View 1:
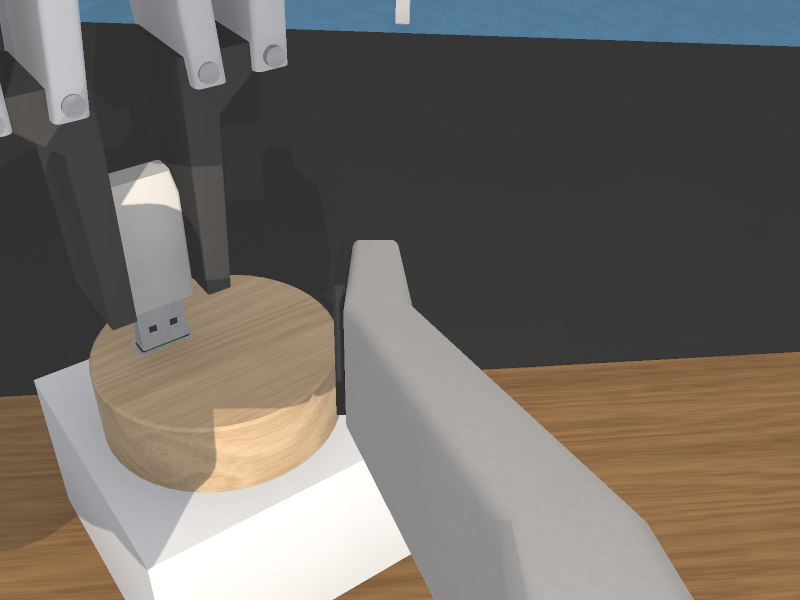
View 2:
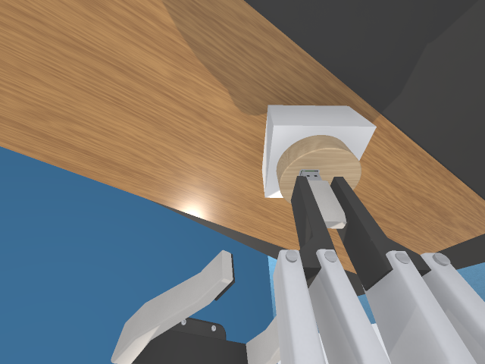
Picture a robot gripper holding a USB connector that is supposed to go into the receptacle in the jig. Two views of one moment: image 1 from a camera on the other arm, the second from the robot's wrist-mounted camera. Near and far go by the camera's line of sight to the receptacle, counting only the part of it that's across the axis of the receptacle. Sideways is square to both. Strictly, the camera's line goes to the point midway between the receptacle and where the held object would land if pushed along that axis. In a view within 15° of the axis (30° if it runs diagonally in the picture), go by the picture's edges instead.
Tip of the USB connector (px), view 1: [162, 338]
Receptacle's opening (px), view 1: [162, 338]
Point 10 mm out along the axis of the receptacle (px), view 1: [156, 306]
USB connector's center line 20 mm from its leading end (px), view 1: [150, 271]
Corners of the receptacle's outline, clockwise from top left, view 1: [134, 342], [181, 324], [190, 334], [142, 353]
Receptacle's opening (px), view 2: [309, 173]
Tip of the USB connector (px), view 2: [309, 173]
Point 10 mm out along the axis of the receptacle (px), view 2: [312, 181]
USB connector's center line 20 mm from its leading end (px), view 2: [317, 192]
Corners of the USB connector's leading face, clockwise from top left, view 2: [301, 170], [318, 171], [316, 176], [300, 175]
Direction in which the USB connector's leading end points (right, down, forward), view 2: [0.02, -0.64, 0.76]
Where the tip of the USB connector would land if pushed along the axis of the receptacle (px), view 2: [309, 173]
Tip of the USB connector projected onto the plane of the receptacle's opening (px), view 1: [162, 338]
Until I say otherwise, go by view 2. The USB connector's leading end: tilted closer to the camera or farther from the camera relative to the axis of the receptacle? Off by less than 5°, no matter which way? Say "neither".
neither
